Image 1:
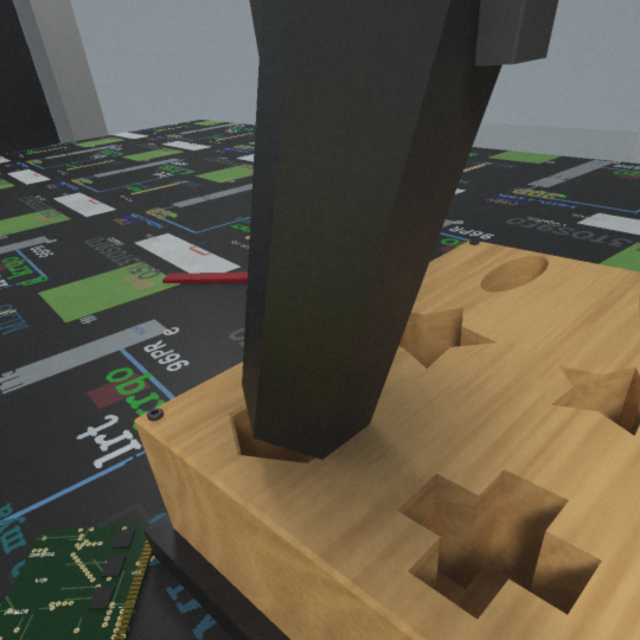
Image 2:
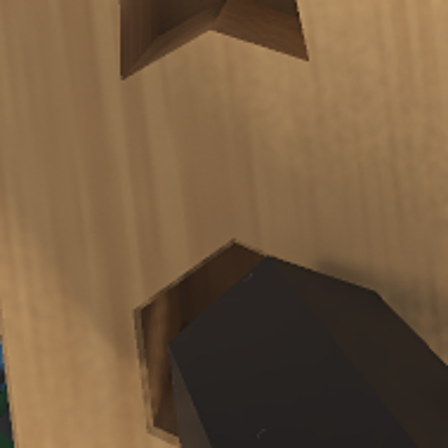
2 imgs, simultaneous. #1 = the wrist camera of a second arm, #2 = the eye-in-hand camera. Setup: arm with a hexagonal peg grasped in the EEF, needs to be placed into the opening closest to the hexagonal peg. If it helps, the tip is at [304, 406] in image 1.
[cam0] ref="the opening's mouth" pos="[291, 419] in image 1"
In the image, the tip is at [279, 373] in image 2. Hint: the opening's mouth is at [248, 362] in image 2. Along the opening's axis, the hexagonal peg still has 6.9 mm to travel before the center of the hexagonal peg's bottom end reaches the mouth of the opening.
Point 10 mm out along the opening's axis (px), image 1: [287, 393]
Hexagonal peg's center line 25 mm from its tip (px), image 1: [316, 347]
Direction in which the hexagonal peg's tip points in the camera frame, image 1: [-0.15, 0.64, 0.75]
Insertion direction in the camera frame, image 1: [0.08, 0.81, 0.58]
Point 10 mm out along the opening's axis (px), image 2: [244, 394]
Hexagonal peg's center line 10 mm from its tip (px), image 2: [298, 405]
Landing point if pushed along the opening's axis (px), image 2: [280, 352]
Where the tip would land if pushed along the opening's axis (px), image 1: [306, 424]
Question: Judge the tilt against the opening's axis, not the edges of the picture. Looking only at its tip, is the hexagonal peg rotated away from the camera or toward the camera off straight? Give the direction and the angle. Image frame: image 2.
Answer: Away from the camera, 3°
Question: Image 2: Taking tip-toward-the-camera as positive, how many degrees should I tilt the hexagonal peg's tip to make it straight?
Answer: 3 degrees
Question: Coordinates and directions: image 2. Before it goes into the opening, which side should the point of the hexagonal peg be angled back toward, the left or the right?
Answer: It should be angled back toward the right.
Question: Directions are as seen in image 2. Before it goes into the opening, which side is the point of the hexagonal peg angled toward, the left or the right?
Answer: It's angled toward the left.
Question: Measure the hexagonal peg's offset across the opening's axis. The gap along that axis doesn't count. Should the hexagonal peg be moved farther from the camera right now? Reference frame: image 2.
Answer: Yes
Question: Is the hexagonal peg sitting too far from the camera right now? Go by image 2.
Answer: No
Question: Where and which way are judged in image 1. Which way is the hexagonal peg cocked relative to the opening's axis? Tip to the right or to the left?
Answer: Left
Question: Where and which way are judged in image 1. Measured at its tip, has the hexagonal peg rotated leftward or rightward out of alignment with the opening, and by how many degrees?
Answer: Leftward, 11°
